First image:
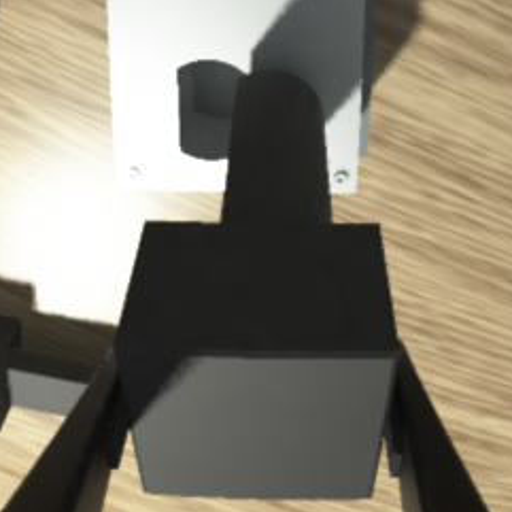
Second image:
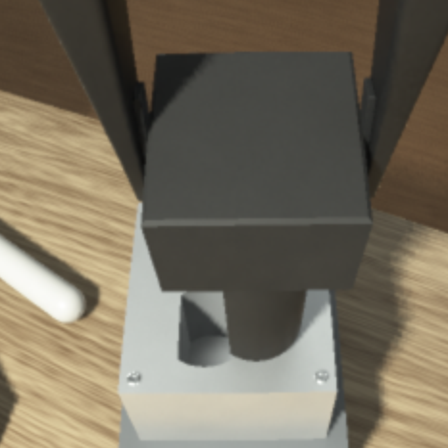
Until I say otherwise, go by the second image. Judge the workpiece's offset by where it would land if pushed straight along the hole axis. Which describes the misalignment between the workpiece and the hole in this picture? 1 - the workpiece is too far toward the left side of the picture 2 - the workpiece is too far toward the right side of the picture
2
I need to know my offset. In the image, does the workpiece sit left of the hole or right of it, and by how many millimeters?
Right of it, 19.3 mm
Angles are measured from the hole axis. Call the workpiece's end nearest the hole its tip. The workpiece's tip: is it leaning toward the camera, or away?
away
